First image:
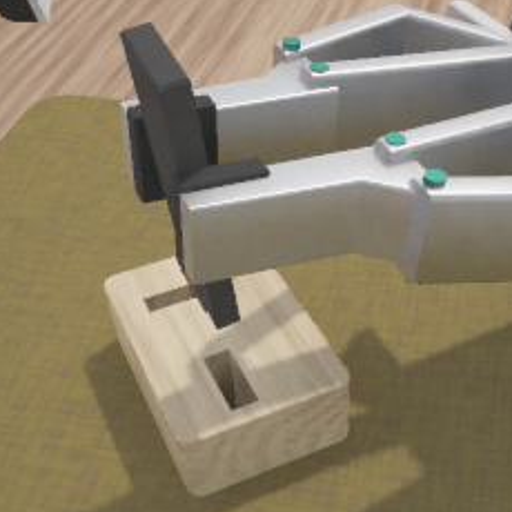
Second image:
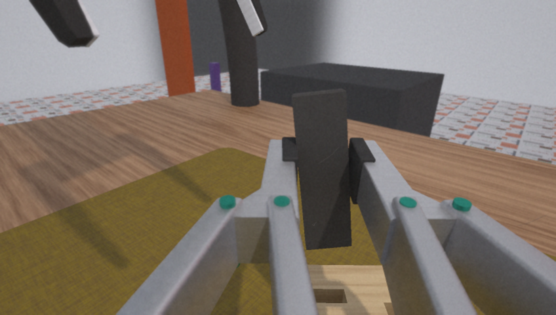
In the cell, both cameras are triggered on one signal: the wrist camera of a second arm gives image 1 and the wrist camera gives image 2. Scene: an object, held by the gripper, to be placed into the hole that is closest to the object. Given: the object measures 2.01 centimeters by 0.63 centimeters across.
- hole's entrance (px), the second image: (323, 295)
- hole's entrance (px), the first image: (230, 378)
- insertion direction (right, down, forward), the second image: [-0.01, 0.91, 0.41]
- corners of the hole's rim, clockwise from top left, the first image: (202, 358), (228, 349), (259, 400), (231, 410)
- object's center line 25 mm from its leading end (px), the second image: (324, 194)
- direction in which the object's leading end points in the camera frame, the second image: [0.11, 0.94, 0.31]
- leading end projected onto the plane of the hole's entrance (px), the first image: (225, 380)
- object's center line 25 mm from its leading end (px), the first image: (196, 227)
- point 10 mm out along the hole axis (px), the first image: (226, 354)
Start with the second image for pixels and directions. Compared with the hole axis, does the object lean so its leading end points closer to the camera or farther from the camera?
closer
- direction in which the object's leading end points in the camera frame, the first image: [0.05, 0.54, 0.84]
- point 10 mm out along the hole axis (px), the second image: (324, 280)
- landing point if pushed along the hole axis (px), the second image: (323, 293)
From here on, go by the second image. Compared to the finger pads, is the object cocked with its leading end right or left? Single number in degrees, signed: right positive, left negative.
+7
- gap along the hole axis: 30.2 mm
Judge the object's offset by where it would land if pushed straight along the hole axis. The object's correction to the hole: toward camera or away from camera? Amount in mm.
Toward camera, 1.3 mm.
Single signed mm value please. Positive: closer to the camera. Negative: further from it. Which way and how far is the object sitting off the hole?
-1.3
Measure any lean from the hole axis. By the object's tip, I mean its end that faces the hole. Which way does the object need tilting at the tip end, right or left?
Left
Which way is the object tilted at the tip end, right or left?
Right
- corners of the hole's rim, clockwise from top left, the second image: (300, 288), (344, 289), (347, 303), (301, 302)
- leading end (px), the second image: (327, 244)
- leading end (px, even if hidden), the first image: (213, 299)
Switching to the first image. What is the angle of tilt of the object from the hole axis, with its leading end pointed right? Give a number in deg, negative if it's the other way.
+4
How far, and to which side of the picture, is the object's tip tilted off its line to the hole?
4° to the right
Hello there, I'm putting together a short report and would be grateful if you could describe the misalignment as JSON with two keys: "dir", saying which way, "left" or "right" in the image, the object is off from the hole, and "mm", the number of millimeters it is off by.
{"dir": "left", "mm": 1.3}
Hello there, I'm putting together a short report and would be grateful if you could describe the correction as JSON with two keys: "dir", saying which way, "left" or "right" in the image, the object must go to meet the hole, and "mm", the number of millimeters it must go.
{"dir": "right", "mm": 1.3}
